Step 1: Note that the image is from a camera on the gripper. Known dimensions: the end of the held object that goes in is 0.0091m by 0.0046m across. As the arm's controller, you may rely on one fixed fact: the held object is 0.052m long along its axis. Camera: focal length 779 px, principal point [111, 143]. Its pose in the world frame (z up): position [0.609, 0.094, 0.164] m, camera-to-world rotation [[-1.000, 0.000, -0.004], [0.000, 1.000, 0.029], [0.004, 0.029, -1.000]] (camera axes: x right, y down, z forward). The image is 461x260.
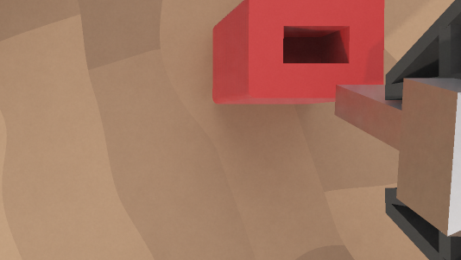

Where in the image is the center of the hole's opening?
[316, 44]
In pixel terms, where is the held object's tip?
[365, 99]
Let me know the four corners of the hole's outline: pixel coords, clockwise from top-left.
[283, 25], [349, 25], [349, 63], [283, 63]
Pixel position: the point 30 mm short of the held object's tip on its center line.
[438, 129]
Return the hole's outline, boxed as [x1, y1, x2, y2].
[283, 25, 349, 63]
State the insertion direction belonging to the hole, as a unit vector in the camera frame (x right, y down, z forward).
[0.00, -0.03, 1.00]
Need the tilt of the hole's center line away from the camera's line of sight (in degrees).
16°
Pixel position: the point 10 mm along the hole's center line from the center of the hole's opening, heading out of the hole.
[334, 37]
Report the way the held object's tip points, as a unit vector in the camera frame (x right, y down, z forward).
[0.05, -0.17, 0.98]
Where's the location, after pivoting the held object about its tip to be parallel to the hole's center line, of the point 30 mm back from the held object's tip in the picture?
[453, 92]
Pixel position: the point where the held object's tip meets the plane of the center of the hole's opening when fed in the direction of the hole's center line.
[354, 100]
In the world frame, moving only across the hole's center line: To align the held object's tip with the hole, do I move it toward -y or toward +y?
-y
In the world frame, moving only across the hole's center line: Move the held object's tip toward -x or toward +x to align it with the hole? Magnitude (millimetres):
+x, 6.1 mm
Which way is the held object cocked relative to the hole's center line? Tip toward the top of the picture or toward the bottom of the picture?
Up
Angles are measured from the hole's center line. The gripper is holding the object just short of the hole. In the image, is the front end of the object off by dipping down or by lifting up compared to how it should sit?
up
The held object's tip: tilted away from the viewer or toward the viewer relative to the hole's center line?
Away
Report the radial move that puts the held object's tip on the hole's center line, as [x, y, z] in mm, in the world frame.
[6.1, -8.7, 0.0]
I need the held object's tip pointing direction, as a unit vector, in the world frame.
[-0.05, -0.14, -0.99]
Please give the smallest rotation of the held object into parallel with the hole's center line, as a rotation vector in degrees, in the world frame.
[8, -3, 0]
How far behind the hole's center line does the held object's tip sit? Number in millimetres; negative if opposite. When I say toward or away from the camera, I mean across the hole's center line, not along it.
4.2
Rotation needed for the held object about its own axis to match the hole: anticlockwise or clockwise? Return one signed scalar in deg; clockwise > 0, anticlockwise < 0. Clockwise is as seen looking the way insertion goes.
0
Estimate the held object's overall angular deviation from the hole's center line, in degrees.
9°
